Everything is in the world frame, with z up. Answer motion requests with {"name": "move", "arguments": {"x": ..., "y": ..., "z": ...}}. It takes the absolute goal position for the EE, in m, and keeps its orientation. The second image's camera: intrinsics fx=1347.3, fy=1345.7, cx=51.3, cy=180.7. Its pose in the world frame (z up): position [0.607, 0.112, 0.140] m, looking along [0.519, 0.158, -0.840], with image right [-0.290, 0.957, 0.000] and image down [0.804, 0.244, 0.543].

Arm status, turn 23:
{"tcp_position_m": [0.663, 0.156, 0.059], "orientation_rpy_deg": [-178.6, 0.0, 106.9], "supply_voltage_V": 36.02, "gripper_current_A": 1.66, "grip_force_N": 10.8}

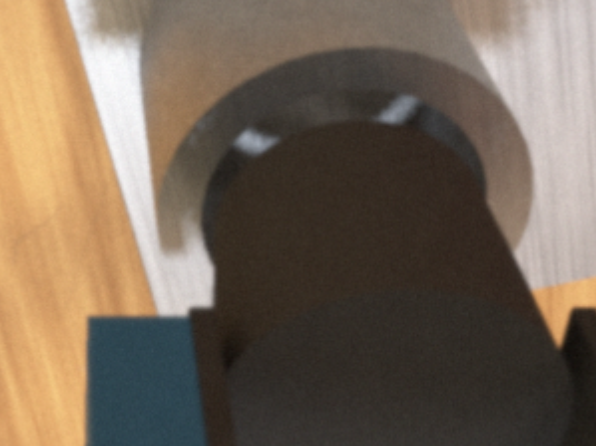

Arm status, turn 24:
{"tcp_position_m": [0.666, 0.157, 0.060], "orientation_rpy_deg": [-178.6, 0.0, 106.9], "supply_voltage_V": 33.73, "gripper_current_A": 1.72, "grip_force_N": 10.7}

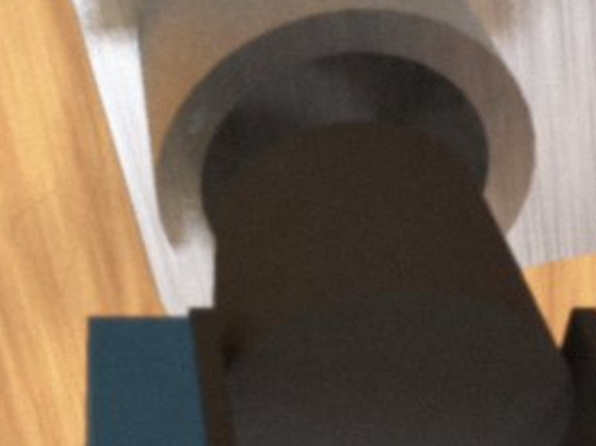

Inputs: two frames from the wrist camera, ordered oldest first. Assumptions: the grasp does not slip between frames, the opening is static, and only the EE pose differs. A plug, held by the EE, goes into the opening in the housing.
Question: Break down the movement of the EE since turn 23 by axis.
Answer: [0.003, 0.001, 0.001]

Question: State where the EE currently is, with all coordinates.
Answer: [0.666, 0.157, 0.060]

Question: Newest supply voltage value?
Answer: 33.73 V
